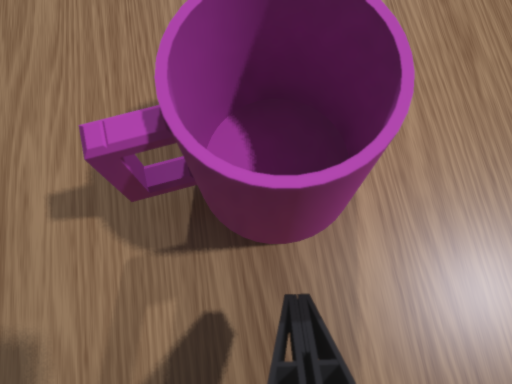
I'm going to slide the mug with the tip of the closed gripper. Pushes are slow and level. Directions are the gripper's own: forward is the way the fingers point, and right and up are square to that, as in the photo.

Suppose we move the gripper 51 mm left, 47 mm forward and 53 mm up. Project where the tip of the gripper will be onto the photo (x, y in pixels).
(142, 114)

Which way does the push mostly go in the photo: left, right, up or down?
up

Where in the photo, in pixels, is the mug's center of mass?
(263, 138)

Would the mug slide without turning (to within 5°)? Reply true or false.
false
